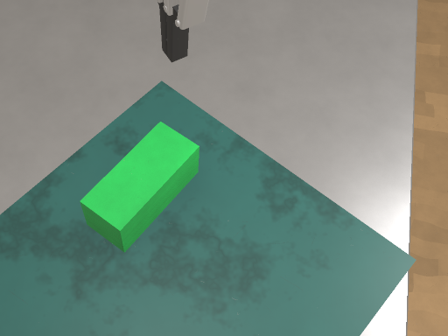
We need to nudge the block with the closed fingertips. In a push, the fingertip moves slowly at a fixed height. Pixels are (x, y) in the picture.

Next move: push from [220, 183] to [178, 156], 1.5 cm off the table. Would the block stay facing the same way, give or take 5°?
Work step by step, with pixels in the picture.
In the picture, it goes mostly left.
The center of mass is at [142, 185]. Projected to the push's height, it's at [143, 190].
The push's line passes above the center of mass.
Pushing left, above the center of mass, turns it counterclockwise.
Answer: No
